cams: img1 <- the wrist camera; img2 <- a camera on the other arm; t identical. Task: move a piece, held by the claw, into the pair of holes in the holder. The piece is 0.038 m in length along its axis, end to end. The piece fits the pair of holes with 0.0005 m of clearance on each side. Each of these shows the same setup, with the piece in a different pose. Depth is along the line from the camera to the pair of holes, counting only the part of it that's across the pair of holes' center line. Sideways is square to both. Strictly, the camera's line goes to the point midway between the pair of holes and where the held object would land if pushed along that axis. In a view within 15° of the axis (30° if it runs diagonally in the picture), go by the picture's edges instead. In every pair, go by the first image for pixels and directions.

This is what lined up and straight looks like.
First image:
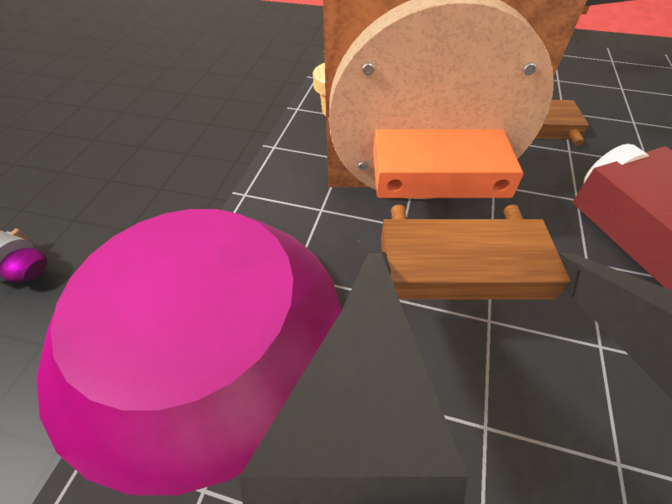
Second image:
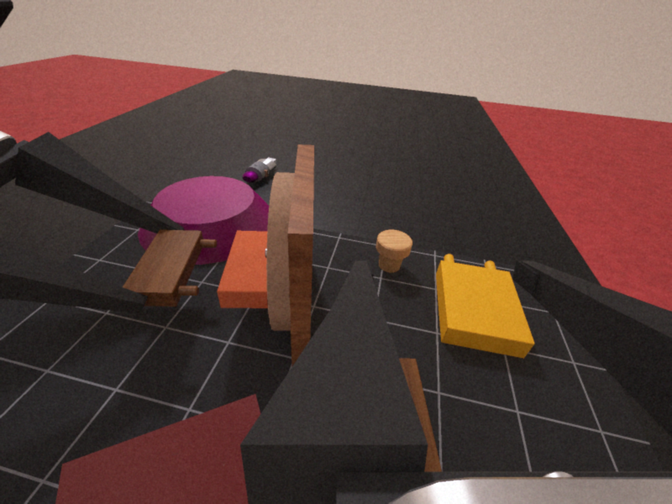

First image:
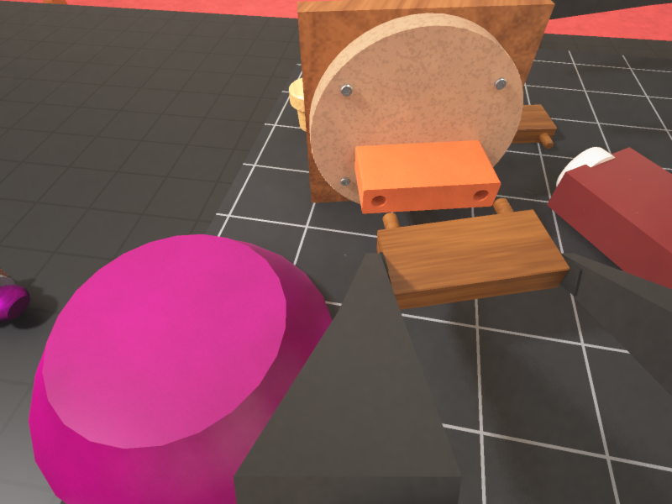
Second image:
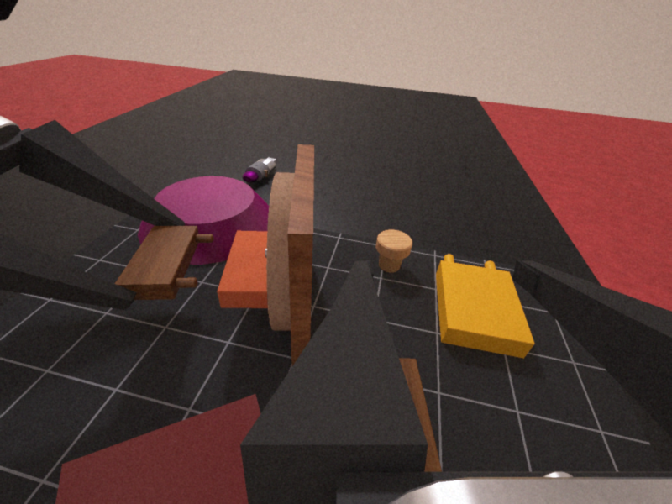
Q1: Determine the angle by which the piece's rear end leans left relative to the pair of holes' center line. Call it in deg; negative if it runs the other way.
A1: -3
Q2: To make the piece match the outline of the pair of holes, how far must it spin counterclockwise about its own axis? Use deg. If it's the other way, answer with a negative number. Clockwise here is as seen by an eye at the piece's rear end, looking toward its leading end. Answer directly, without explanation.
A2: -3
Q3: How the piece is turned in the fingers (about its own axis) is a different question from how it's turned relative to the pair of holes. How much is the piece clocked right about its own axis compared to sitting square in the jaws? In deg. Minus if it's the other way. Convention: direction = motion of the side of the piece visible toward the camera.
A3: -3
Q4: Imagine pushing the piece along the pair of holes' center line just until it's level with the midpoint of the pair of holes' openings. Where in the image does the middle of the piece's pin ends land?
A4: (436, 186)
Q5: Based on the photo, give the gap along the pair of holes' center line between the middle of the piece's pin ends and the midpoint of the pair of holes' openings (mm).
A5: 13.2 mm

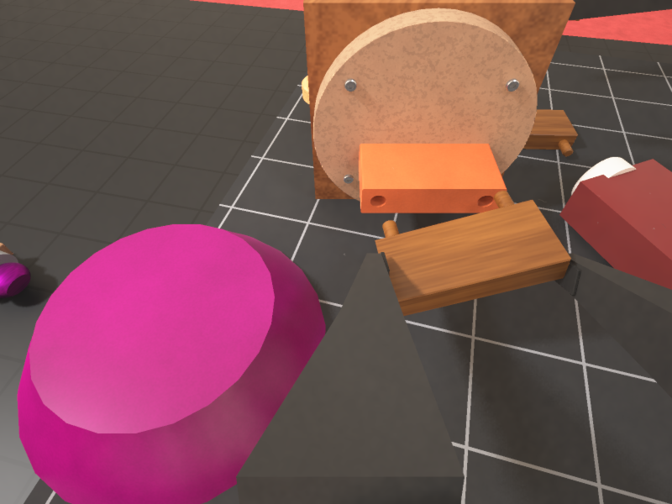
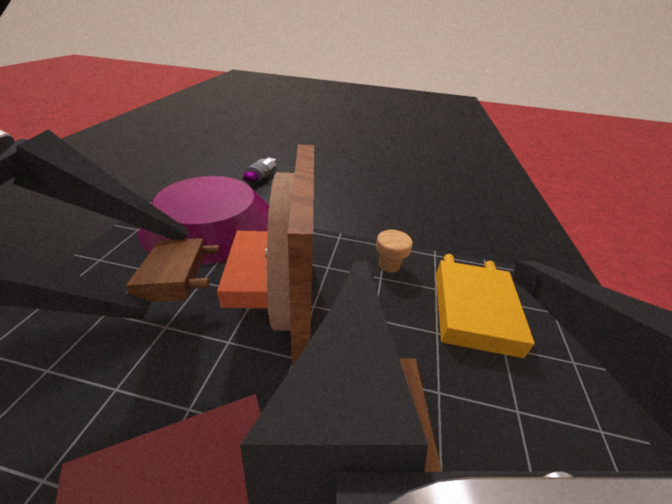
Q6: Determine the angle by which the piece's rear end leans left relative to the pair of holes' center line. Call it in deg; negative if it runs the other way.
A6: -7
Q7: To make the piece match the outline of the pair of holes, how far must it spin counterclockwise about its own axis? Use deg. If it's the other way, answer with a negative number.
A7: -14
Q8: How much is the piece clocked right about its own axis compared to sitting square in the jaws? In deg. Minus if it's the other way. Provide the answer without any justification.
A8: -14
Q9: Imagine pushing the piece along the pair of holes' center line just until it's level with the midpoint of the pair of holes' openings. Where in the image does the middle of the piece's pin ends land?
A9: (440, 195)
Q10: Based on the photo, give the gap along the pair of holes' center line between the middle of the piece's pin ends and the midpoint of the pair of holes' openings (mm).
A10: 8.0 mm
